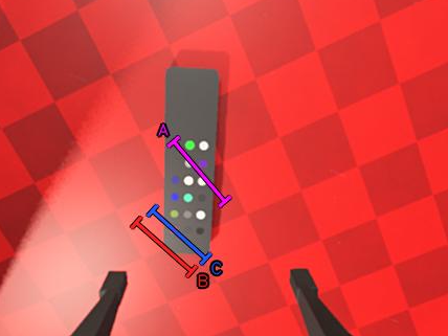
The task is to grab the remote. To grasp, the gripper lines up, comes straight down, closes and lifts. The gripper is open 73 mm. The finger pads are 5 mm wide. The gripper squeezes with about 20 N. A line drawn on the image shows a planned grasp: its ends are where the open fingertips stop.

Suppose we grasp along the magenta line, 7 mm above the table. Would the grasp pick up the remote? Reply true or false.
false
